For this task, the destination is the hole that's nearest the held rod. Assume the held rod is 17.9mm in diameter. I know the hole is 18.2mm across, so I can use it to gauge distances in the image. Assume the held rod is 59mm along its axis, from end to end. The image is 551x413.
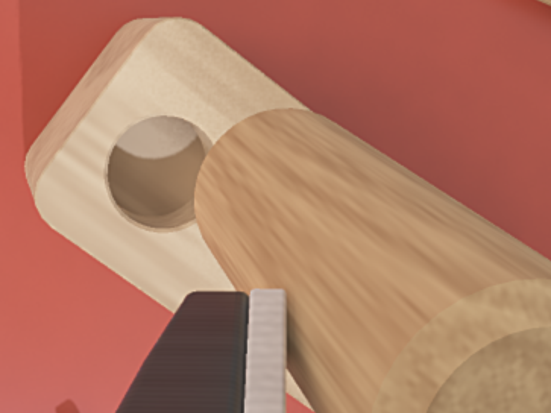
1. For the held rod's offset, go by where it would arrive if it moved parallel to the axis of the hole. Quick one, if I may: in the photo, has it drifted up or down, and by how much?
Up, 6.7 mm
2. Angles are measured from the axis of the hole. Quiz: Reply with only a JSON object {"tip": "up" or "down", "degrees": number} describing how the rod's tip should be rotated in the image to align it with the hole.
{"tip": "down", "degrees": 6}
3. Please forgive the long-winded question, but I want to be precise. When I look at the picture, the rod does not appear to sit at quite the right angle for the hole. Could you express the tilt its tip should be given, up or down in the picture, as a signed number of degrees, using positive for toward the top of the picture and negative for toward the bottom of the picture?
-6°
